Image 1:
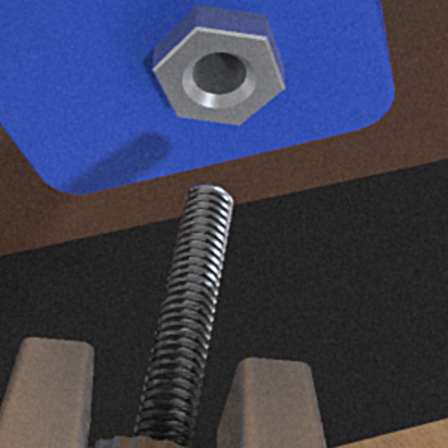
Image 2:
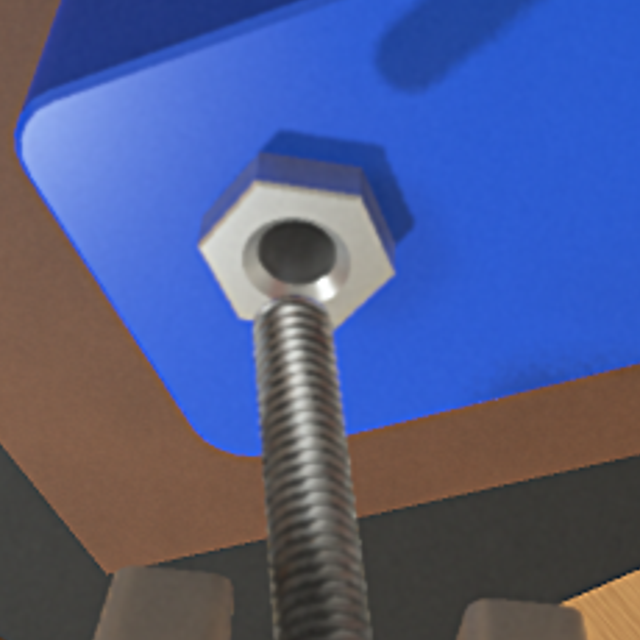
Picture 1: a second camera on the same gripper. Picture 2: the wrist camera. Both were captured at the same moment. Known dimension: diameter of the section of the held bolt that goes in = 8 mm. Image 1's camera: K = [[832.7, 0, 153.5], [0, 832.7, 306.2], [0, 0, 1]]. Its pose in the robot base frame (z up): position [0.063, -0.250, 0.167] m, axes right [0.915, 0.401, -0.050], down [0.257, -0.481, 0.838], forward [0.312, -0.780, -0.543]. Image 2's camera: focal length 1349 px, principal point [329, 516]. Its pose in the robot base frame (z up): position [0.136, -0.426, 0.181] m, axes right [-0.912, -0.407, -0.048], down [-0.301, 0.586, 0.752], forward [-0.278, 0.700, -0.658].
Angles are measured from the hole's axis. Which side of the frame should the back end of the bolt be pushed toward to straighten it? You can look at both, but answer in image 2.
Left
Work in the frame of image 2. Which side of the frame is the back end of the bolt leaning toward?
Right
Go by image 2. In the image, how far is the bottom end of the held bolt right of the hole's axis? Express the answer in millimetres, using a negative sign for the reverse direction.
0.2
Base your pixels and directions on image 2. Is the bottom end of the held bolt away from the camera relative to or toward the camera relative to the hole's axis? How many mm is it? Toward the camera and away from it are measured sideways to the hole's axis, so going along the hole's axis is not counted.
7.7 mm toward
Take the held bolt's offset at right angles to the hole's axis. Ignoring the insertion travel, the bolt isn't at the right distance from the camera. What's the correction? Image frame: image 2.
Move it farther from the camera.
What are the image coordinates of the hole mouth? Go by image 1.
[219, 80]
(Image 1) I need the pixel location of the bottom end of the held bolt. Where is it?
[209, 199]
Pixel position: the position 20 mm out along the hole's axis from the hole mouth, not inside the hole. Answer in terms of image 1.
[218, 171]
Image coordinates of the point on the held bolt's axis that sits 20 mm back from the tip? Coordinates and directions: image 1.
[189, 299]
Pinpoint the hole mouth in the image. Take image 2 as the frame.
[296, 262]
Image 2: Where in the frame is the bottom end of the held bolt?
[291, 323]
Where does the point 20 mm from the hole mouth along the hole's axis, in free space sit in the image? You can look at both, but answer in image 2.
[283, 385]
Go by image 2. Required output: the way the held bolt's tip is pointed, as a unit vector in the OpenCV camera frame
[-0.09, -0.77, 0.63]
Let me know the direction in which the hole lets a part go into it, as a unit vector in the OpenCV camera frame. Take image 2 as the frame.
[0.05, -0.75, 0.66]
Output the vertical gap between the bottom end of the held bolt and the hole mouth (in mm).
19.2
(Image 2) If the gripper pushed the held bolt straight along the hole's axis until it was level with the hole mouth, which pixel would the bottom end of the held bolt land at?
[303, 206]
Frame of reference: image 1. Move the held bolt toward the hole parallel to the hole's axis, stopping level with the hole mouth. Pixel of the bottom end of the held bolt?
[211, 114]
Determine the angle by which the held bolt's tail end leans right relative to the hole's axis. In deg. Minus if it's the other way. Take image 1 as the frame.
-8
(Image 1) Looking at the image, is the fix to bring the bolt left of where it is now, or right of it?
The fix is to bring it right.
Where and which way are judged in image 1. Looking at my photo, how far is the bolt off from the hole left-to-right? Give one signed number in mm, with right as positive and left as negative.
-1.3 mm
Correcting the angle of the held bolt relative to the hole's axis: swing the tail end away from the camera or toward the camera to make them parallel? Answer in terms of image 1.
away
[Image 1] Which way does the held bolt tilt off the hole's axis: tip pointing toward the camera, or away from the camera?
away
